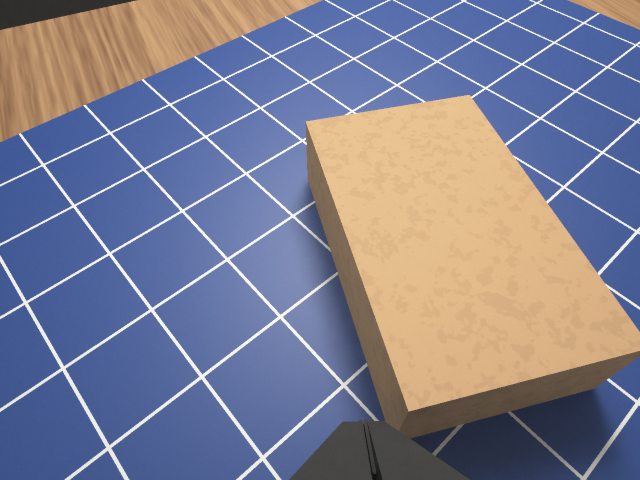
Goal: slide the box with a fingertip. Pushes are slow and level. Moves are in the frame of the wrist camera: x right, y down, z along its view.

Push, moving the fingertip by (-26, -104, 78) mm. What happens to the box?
It slides along with almost no turn.

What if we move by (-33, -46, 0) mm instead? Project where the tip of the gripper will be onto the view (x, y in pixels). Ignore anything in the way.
(218, 232)

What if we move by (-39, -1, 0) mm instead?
(190, 426)

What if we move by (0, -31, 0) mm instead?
(362, 294)
